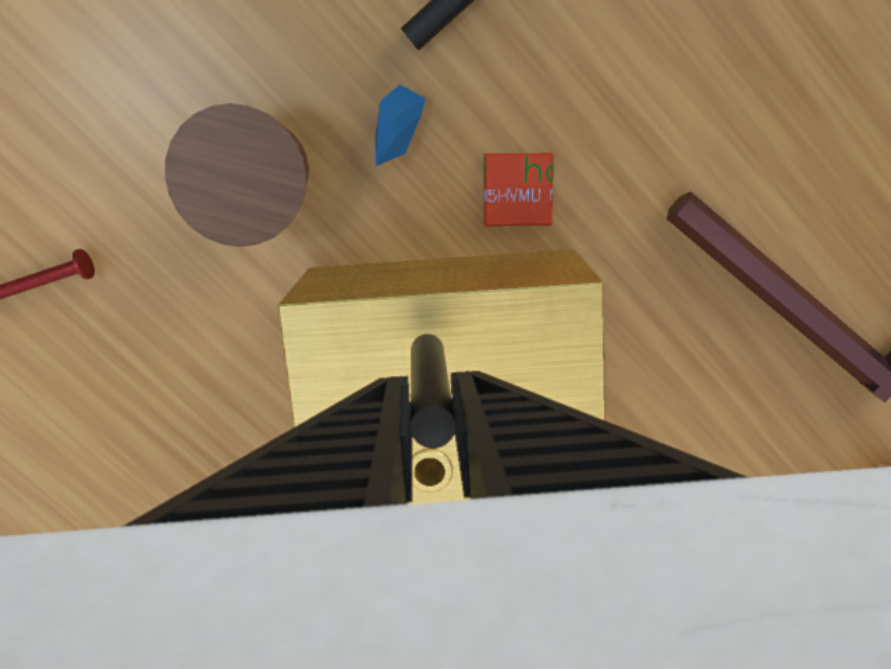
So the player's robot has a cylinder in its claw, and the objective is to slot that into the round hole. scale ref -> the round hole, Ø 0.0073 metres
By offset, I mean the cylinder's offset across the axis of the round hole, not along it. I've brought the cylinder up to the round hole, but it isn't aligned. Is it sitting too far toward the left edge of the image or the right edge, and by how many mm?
The left edge, 2.1 mm

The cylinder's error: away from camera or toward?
Toward the camera.

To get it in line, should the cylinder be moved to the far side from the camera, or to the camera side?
To the far side from the camera, 32.8 mm.

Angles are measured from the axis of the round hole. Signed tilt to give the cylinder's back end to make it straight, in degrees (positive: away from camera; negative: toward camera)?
+2.1°

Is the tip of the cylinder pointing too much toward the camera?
No

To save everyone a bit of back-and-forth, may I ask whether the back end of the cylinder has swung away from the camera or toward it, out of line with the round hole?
Toward

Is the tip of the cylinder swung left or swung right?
It's swung left.

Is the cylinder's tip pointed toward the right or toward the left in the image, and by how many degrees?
Toward the left, 2.4°

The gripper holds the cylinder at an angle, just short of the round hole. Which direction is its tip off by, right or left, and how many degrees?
Left, 2.4 degrees
